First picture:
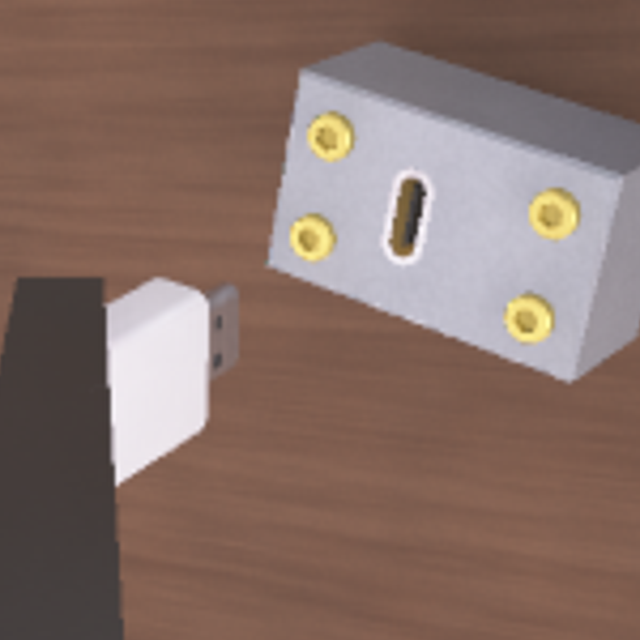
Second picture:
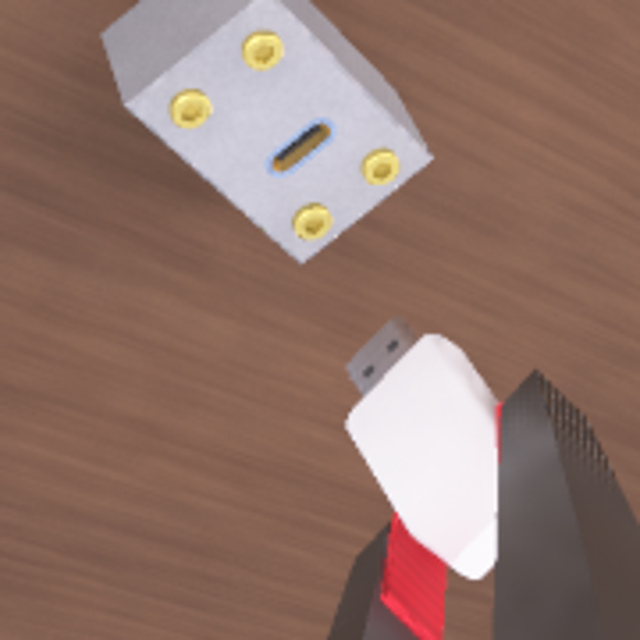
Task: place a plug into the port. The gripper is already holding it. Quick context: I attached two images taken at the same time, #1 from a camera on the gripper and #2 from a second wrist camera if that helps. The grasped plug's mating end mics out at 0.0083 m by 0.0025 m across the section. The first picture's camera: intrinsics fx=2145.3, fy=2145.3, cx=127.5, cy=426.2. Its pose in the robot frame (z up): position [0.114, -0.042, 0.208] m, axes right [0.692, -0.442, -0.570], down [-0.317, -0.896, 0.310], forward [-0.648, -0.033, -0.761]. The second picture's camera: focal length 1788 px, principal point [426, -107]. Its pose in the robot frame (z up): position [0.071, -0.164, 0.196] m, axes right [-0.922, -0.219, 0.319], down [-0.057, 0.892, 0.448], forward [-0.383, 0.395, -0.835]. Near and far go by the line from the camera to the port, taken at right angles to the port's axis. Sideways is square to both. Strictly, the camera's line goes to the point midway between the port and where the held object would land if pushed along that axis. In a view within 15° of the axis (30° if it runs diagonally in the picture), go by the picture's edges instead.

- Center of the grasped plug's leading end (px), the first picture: [228, 324]
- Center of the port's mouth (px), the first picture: [407, 217]
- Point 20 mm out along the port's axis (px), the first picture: [309, 266]
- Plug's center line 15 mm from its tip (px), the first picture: [123, 387]
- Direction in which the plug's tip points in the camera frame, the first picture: [0.62, -0.39, 0.69]
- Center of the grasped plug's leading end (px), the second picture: [375, 344]
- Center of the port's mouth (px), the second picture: [300, 147]
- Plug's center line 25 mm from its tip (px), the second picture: [480, 504]
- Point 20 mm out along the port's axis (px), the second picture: [345, 244]
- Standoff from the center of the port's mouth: 3.91 cm
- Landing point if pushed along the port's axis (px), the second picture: [282, 138]
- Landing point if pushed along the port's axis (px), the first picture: [433, 219]
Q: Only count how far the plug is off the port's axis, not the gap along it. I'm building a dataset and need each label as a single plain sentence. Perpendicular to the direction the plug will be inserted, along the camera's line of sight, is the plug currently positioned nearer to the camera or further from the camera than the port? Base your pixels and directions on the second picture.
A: It is positioned nearer to the camera.
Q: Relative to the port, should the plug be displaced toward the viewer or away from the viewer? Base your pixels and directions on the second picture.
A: Away from the viewer
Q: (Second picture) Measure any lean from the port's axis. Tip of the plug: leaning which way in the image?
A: Left
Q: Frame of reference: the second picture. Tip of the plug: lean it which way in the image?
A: Right
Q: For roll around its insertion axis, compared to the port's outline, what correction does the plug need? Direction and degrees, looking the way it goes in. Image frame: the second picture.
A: Clockwise 5°
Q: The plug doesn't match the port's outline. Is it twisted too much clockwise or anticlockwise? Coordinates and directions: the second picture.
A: anticlockwise
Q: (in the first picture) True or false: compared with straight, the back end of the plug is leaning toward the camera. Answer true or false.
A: false
